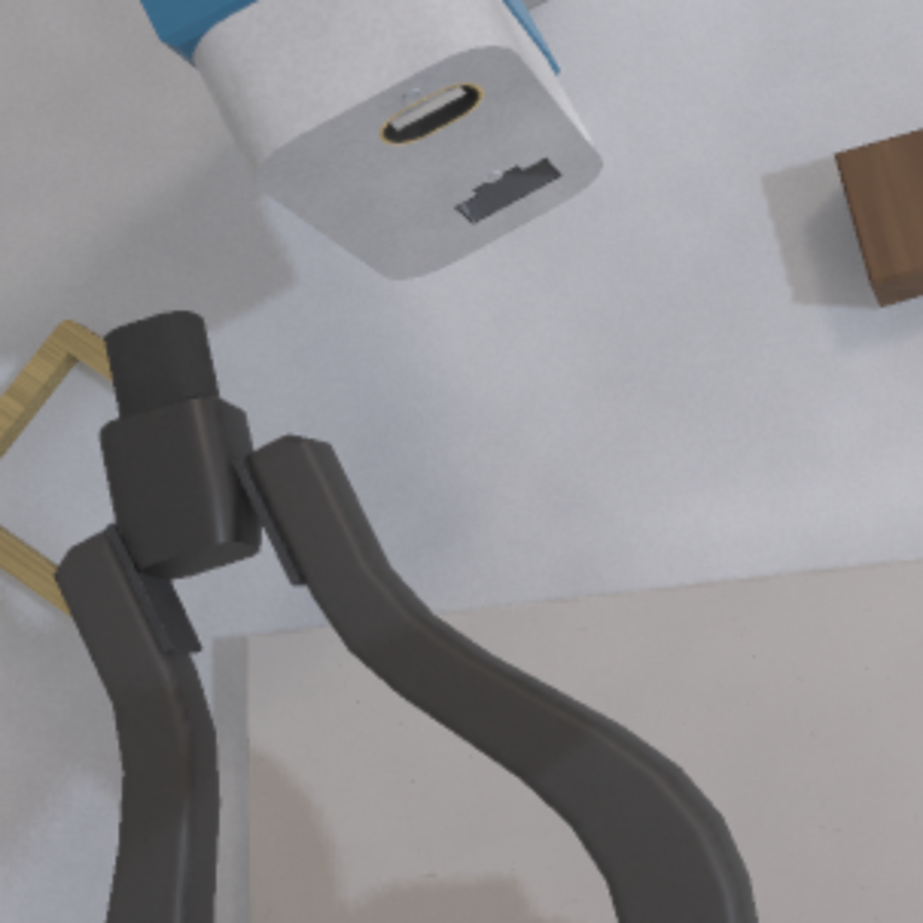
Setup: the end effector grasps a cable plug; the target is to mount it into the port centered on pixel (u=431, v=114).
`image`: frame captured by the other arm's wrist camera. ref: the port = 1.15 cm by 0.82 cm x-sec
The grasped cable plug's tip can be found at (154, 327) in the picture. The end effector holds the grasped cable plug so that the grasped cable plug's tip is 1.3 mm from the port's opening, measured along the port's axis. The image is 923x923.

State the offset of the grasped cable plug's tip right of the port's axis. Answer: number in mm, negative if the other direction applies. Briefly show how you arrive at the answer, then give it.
Tip at (154, 327), port at (431, 114)
Gap along the axis ≈ 1.3 mm
Pushed straight in, it lands at (149, 318)
Its miss has a component of 345.1 px left
Scale that way ≈ 9.29 px/mm
Offset = 345.1 / 9.29 = 37.1 mm
Final answer: -37.1
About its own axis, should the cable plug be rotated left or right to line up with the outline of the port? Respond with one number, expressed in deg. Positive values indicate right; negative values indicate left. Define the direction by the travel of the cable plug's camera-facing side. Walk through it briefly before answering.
Across its tip, its midline runs from (108, 341) to (199, 313)
Matched to the port, that would run from (108, 341) to (199, 313)
So it's rolled about 0°
Final answer: 0
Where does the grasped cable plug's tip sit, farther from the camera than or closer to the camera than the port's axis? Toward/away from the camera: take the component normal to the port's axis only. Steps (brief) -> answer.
Tip at (154, 327), port at (431, 114)
Gap along the axis ≈ 1.3 mm
Pushed straight in, it lands at (149, 318)
Its miss has a component of 75.6 px farther from the camera
Scale that way ≈ 3.64 px/mm
Offset = 75.6 / 3.64 = 20.8 mm
Final answer: Farther
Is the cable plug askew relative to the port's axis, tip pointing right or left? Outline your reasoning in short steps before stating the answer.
Tip at (154, 327)
20 mm back along its center line: (187, 489)
If it were straight, that would be at (226, 475)
The difference has a component of 41.7 px left
At about 9.63 px/mm, that's 41.7 / 9.63 = 4.3 mm
Its tail end leans asin(4.3 / 20) = 12° that way, so its tip points right
Final answer: Right
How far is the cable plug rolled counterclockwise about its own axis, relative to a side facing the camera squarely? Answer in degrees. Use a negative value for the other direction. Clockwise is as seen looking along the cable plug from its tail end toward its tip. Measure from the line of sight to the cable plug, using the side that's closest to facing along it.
22
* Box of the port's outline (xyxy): [382, 85, 479, 142]
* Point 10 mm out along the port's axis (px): (471, 187)
